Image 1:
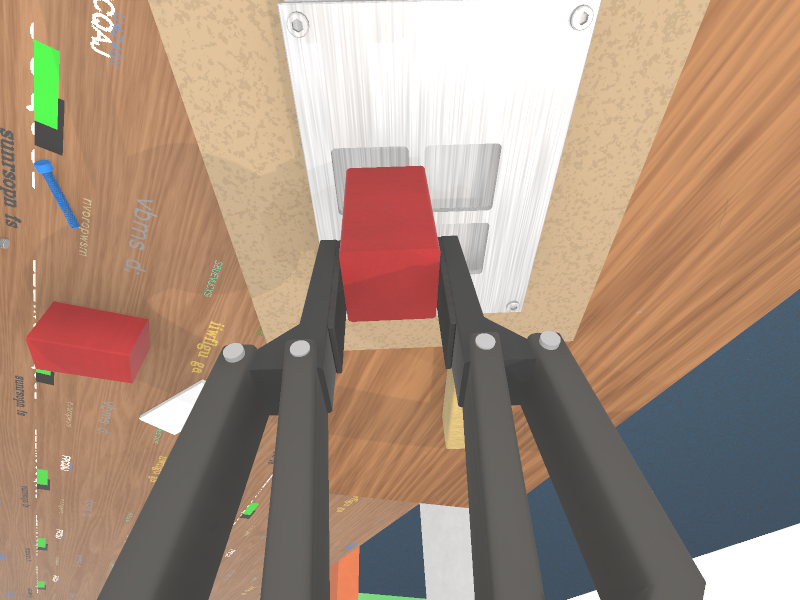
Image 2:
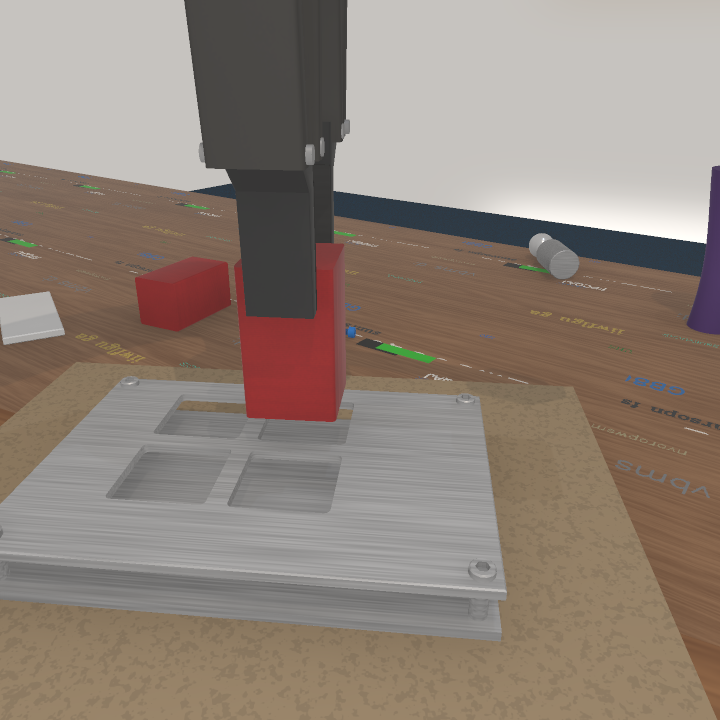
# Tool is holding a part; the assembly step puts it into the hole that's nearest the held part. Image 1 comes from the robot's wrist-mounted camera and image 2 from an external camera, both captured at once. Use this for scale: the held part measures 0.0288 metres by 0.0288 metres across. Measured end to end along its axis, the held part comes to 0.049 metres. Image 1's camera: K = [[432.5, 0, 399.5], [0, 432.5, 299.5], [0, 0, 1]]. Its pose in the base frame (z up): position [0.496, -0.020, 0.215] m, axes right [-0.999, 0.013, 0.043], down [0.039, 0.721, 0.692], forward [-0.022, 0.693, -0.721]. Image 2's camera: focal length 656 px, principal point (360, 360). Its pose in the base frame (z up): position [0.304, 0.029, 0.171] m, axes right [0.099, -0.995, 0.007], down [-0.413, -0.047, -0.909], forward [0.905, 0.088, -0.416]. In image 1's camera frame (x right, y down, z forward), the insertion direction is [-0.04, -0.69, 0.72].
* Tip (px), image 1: (386, 201)
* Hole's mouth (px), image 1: (371, 182)
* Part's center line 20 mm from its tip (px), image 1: (388, 231)
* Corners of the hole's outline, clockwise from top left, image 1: (330, 148), (408, 146), (408, 213), (339, 215)
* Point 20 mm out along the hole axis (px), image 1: (371, 209)
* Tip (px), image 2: (298, 398)
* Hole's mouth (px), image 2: (308, 420)
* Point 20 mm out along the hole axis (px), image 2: (306, 368)
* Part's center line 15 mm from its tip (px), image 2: (296, 357)
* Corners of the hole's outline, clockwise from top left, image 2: (275, 398), (354, 402), (345, 445), (256, 439)
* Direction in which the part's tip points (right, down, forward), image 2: [0.00, 0.91, 0.42]
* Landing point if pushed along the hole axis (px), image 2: (299, 428)
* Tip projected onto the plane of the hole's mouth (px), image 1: (386, 186)
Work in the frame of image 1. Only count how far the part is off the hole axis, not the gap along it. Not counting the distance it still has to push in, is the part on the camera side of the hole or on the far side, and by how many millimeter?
On the far side, 2 mm.
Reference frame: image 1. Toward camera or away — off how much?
2 mm away from the camera.
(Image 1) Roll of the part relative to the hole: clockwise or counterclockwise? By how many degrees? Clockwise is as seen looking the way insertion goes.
0°
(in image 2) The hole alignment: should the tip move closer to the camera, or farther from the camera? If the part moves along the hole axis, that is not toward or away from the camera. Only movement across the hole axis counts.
Farther
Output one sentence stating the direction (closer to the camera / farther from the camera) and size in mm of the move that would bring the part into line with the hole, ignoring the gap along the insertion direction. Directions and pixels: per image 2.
Move it 5 mm farther from the camera.
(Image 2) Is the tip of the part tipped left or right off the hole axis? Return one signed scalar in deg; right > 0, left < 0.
0
